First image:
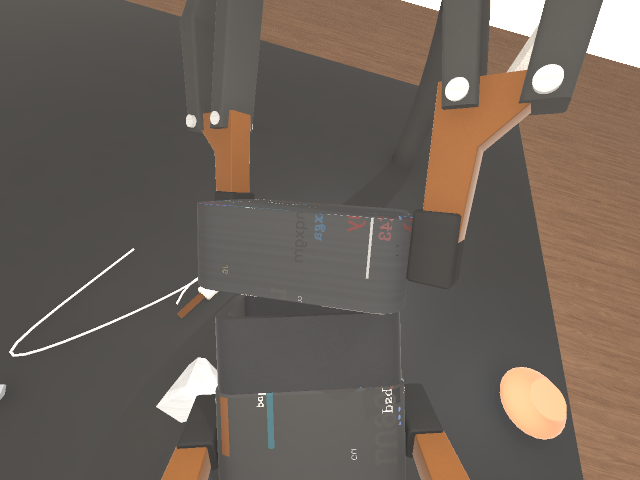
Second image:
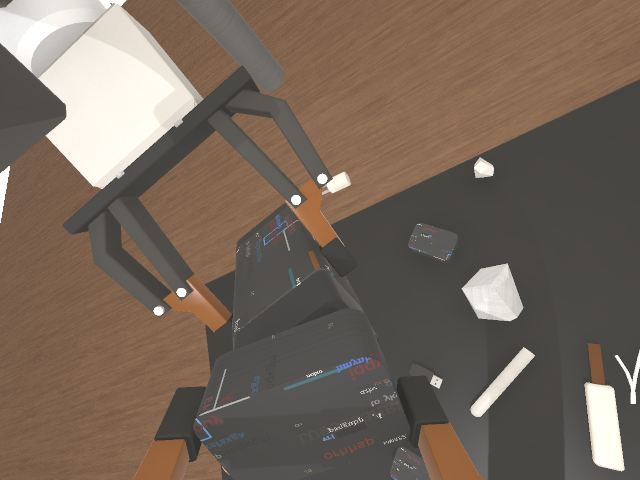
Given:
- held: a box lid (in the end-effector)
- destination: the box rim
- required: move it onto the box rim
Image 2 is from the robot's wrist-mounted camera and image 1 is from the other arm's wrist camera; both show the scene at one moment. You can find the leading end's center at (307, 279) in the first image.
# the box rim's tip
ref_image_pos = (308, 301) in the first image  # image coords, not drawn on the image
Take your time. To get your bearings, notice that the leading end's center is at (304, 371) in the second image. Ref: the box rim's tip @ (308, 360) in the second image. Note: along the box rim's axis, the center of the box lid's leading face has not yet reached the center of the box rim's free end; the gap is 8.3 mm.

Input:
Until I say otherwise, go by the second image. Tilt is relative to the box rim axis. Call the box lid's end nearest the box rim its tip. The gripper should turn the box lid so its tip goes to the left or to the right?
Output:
So the tip goes to the left.
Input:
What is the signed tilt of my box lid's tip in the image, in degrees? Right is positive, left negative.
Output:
8.3°
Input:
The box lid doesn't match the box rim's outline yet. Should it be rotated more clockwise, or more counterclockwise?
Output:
It should be rotated more counterclockwise.
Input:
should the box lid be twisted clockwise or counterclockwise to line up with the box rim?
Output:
counterclockwise
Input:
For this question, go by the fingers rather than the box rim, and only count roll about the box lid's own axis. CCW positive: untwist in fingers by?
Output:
-22.1°
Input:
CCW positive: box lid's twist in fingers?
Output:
+22.1°
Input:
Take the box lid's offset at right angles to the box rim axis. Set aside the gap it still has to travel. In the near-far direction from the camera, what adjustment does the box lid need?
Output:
Move it farther from the camera.
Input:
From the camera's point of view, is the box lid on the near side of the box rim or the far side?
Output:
The near side.
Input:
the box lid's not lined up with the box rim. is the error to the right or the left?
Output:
to the left
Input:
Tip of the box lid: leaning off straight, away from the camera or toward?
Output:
Away
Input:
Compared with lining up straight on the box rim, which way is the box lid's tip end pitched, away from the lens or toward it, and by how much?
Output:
Away from the lens, 5.6°
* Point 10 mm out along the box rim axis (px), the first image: (307, 272)
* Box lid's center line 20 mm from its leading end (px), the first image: (311, 217)
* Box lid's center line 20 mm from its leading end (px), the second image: (305, 420)
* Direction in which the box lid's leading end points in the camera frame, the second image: [-0.06, -0.37, 0.93]
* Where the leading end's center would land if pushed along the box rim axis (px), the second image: (300, 354)
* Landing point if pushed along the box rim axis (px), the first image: (308, 304)
